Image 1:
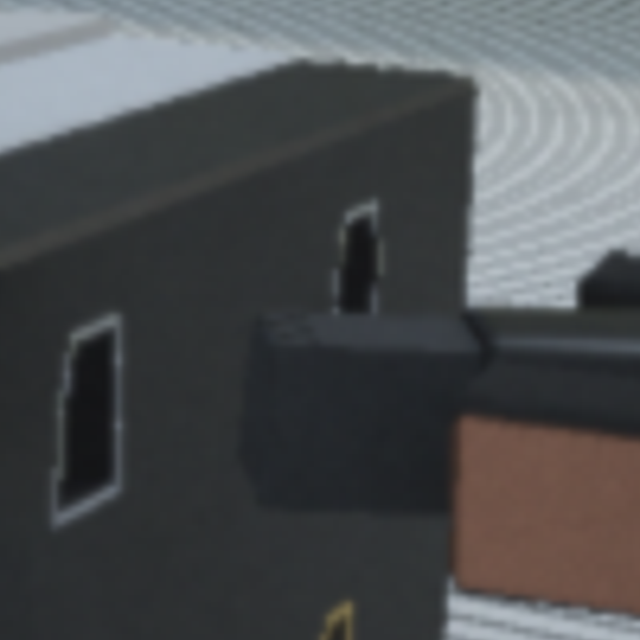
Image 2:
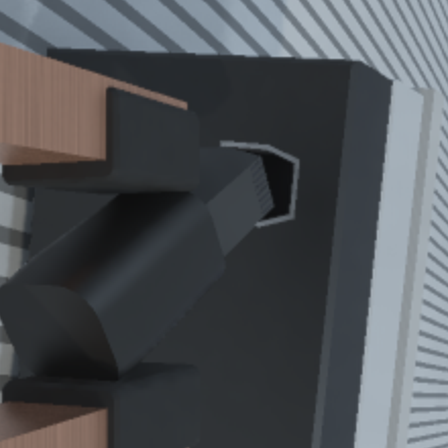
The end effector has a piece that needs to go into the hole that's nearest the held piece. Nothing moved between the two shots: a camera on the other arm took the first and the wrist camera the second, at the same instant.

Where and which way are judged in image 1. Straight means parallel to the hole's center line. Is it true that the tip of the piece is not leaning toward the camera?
No
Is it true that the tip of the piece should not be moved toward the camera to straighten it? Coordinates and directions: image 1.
Yes
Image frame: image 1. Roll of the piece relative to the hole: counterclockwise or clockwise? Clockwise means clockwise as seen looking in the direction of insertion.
Counterclockwise
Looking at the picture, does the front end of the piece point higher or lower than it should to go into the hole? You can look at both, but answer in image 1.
lower
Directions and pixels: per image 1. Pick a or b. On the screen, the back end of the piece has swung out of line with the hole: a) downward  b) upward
b
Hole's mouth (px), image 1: (89, 417)
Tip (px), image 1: (255, 404)
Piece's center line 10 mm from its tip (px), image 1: (374, 409)
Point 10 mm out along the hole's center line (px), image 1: (201, 431)
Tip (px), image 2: (231, 181)
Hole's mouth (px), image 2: (256, 185)
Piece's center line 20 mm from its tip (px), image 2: (163, 242)
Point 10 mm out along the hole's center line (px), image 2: (229, 181)
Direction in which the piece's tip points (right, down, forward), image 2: [0.36, -0.48, 0.80]
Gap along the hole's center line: 14.7 mm
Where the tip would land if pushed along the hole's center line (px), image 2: (270, 186)
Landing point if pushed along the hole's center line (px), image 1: (91, 383)
